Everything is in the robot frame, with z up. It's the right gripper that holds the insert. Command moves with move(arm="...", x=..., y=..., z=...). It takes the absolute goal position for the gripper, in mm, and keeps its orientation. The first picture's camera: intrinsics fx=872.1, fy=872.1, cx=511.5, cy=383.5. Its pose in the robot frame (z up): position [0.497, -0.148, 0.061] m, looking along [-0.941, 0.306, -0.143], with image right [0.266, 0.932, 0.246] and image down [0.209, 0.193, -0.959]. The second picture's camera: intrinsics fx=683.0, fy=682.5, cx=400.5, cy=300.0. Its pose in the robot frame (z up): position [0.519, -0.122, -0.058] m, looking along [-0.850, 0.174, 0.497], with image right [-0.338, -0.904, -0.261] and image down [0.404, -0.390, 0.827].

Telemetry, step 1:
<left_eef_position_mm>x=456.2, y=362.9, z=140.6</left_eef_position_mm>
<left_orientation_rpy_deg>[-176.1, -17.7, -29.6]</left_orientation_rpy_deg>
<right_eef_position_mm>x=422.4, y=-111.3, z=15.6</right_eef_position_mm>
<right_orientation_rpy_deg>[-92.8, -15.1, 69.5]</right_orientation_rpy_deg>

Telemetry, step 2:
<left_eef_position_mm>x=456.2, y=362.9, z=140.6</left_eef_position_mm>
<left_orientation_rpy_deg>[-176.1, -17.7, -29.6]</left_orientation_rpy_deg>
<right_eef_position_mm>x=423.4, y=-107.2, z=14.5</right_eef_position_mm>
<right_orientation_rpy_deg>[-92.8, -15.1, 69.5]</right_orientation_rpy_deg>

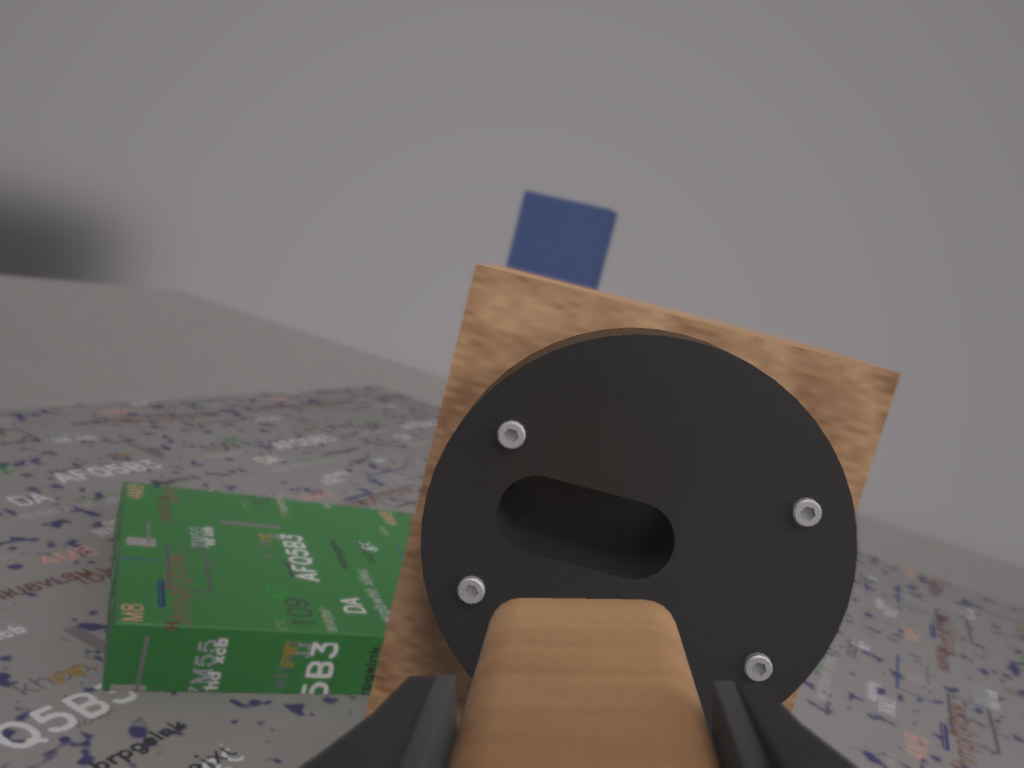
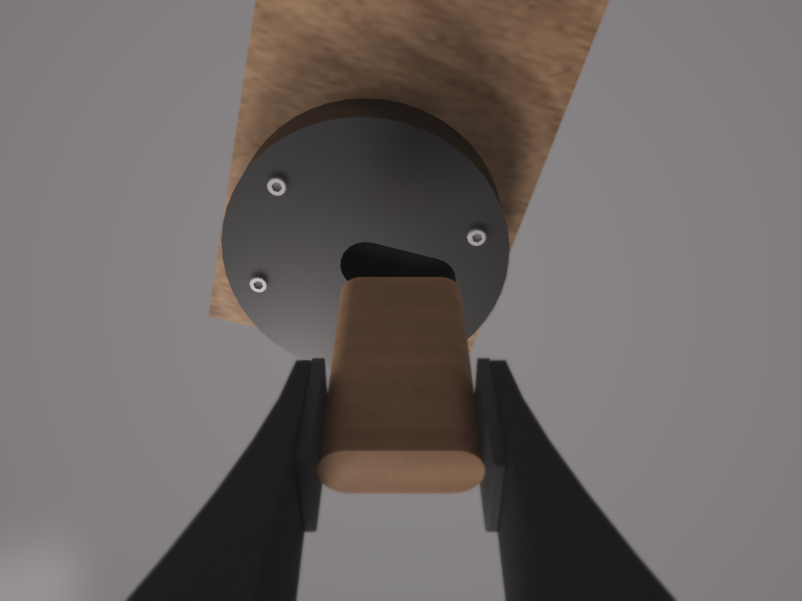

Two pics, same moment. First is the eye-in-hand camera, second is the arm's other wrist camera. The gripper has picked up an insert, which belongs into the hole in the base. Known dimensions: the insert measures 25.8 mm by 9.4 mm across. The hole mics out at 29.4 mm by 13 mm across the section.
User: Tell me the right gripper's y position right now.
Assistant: -107.2
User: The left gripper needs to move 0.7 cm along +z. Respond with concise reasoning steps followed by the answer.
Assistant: Now at x=456.2, y=362.9, z=140.6
Move by x=0.0, y=0.0, z=7.0
x: 456.2 + 0.0 = 456.2
y: 362.9 + 0.0 = 362.9
z: 140.6 + 7.0 = 147.6
Answer: move(arm="left", x=456.2, y=362.9, z=147.6)
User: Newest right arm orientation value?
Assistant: [-92.8, -15.1, 69.5]
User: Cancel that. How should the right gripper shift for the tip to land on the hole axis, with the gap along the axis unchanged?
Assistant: move(arm="right", x=423.0, y=-108.2, z=22.0)
